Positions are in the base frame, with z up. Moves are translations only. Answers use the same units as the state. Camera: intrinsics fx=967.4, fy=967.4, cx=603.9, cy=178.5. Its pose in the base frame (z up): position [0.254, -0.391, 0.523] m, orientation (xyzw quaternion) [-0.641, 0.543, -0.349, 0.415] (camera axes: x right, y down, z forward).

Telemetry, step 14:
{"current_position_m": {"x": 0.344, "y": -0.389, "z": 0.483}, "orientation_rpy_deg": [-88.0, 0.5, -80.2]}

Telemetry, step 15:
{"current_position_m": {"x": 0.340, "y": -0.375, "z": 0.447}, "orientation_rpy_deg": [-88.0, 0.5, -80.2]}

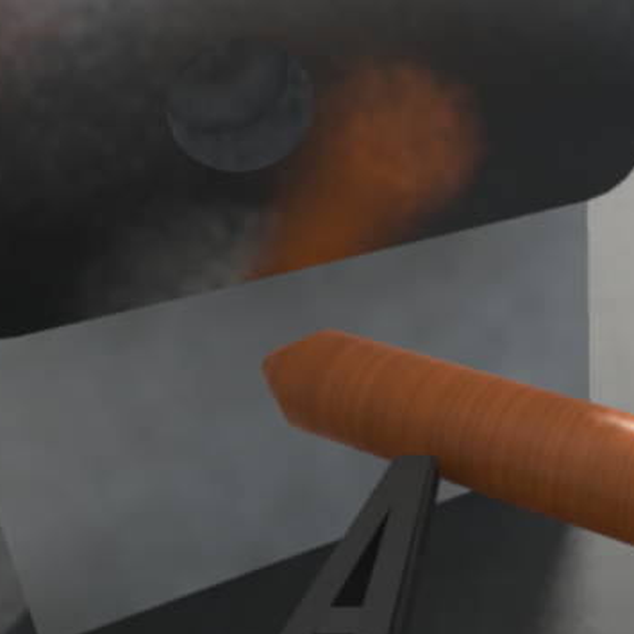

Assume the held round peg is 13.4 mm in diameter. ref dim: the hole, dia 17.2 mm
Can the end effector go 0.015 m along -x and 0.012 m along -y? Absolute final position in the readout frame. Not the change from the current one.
{"x": 0.325, "y": -0.387, "z": 0.447}
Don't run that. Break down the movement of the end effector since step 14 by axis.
{"x": -0.004, "y": 0.014, "z": -0.036}
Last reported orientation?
[-88.0, 0.5, -80.2]
